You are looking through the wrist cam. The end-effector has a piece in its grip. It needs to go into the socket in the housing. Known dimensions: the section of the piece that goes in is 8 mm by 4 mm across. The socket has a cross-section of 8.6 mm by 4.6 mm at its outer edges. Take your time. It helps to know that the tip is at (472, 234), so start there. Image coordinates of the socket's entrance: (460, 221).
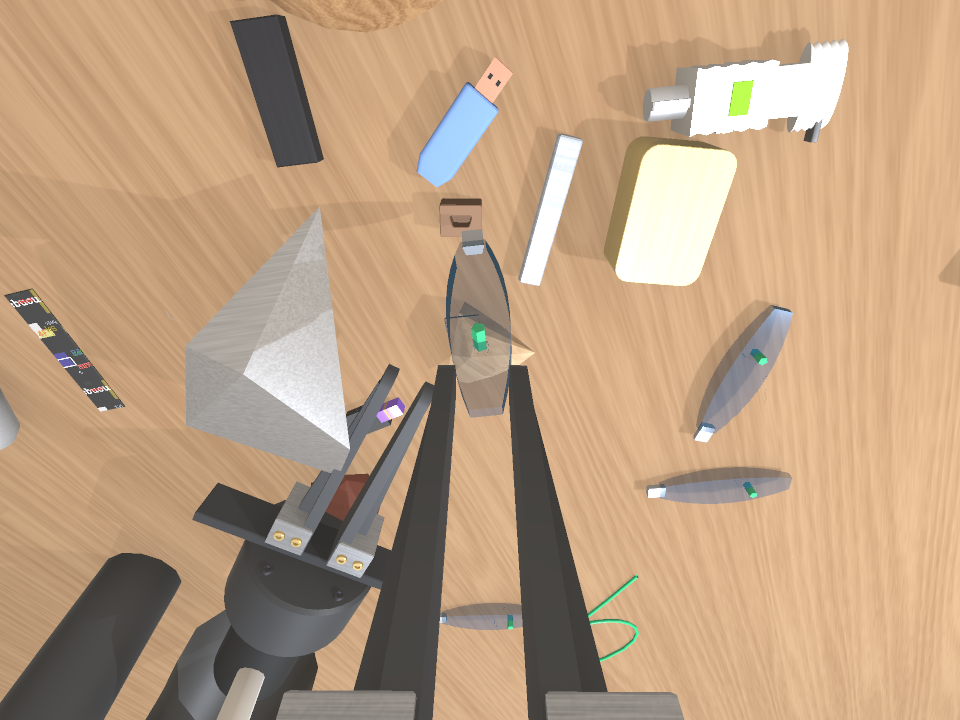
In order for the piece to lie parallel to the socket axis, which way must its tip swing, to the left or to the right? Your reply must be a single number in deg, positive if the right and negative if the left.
+6

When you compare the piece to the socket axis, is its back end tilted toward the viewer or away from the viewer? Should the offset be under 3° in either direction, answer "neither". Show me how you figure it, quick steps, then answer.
Tip at (472, 234)
50 mm back along its center line: (479, 328)
If it were straight, that would be at (468, 286)
The difference has a component of 45.2 px away from the viewer
At about 2.94 px/mm, that's 45.2 / 2.94 = 15.4 mm
Its back end leans asin(15.4 / 50) = 18° that way, so its tip points toward the viewer
Answer: away

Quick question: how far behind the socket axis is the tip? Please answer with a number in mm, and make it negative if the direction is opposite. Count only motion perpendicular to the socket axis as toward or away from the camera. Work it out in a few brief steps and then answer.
Tip at (472, 234), socket at (460, 221)
Gap along the axis ≈ 10.9 mm
Pushed straight in, it lands at (473, 225)
Its miss has a component of 2.8 px away from the viewer
Scale that way ≈ 2.46 px/mm
Offset = 2.8 / 2.46 = 1.1 mm
Answer: +1.1

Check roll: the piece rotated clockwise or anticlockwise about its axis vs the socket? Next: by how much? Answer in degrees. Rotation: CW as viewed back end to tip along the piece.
anticlockwise, 6°

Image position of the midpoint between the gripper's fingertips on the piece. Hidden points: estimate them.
(482, 374)

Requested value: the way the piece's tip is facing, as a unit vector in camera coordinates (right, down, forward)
[-0.06, -0.77, 0.64]

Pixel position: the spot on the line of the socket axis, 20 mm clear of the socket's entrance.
(458, 236)

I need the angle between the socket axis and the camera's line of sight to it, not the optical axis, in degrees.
16°
